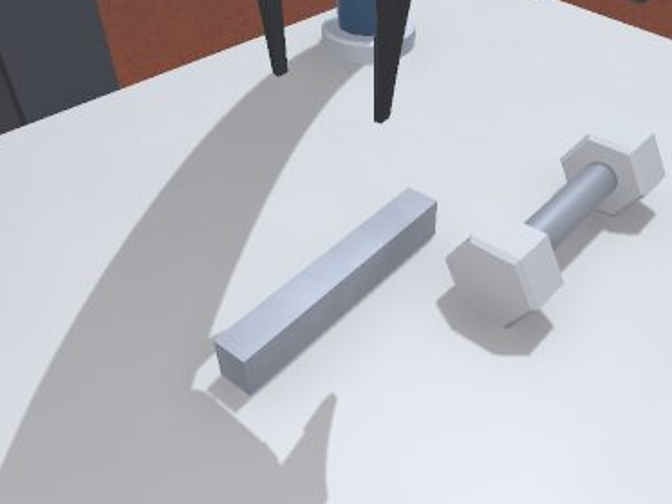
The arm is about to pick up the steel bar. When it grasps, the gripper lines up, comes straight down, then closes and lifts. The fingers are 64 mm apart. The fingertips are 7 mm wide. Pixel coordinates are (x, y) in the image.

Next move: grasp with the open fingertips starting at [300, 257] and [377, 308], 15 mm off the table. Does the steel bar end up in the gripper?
Yes
